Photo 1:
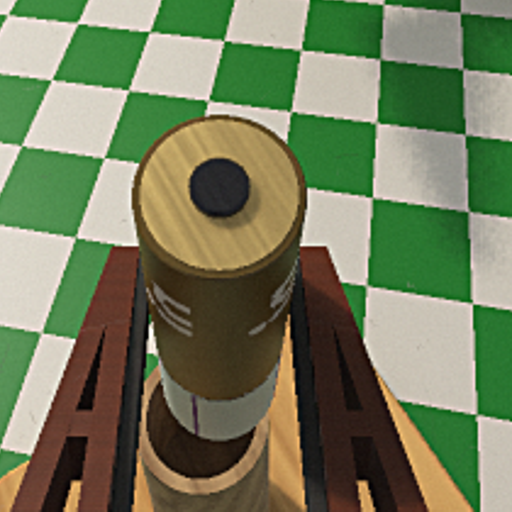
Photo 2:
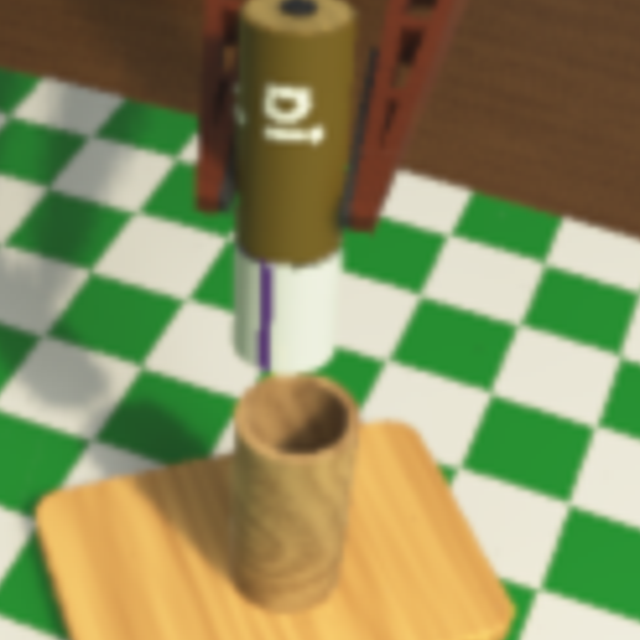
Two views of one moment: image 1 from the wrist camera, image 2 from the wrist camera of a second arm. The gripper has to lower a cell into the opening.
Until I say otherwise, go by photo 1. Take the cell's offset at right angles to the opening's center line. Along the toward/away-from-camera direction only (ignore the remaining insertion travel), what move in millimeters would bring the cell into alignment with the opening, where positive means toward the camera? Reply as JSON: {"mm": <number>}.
{"mm": -1.1}
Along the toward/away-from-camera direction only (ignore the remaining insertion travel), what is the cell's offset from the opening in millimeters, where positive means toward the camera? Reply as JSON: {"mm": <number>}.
{"mm": 1.1}
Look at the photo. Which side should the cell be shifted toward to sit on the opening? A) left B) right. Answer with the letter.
A
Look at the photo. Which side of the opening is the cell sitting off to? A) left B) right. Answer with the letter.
B
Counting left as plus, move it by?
3.7 mm
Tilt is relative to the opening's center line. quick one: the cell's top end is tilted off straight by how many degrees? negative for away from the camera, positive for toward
+8°
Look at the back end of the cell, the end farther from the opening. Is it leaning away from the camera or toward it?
Toward it
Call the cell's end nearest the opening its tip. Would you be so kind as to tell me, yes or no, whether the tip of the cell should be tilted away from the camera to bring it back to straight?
No
